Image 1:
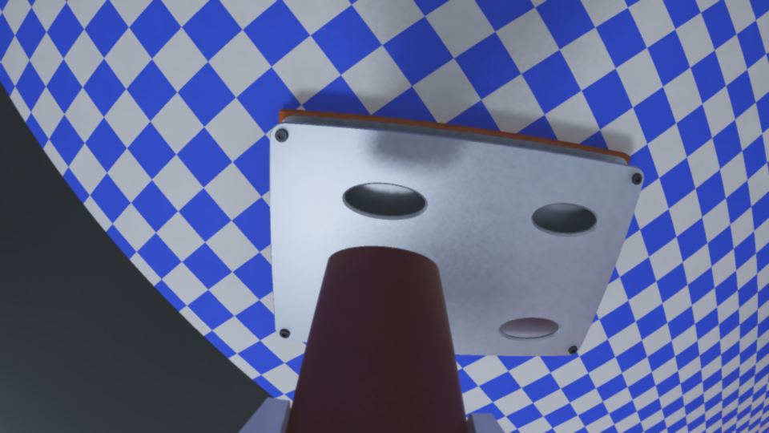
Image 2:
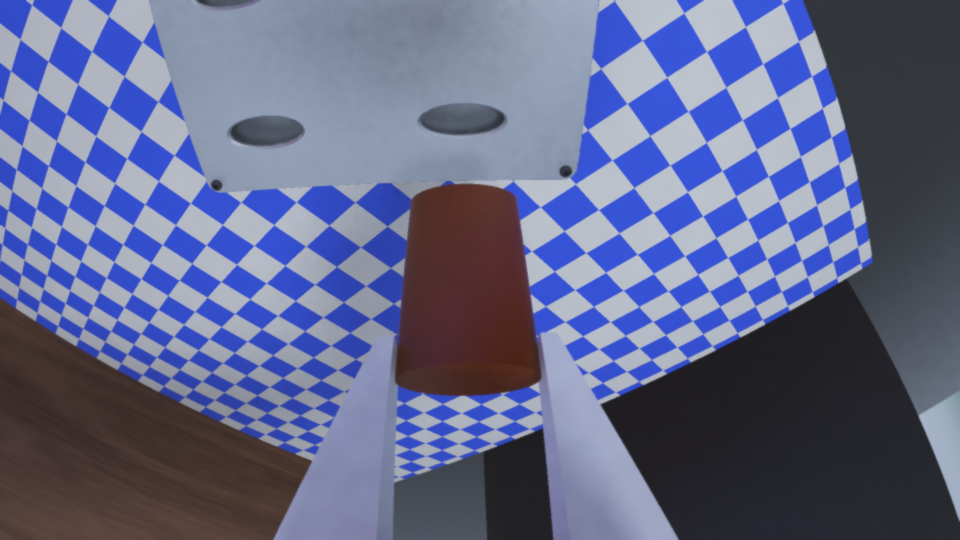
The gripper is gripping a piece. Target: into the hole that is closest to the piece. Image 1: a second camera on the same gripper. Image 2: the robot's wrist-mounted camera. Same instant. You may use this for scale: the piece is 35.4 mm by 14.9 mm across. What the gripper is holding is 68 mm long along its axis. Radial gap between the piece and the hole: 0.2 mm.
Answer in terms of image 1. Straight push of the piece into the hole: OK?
Yes. It's lined up and straight, so guide it straight in.
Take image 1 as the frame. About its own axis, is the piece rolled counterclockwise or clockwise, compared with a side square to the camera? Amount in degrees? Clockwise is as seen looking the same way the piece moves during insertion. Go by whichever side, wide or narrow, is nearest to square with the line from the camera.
clockwise, 4.3°
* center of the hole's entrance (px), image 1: (385, 201)
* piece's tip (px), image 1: (383, 267)
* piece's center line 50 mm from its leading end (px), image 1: (380, 388)
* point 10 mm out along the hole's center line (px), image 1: (384, 210)
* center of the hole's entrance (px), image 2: (462, 121)
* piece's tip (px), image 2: (464, 201)
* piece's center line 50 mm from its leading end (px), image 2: (466, 321)
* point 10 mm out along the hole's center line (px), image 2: (462, 133)
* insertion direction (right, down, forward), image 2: [-0.04, -0.72, 0.69]
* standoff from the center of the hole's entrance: 54.6 mm
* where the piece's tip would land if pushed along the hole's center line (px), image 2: (462, 121)
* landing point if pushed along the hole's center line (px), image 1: (385, 201)
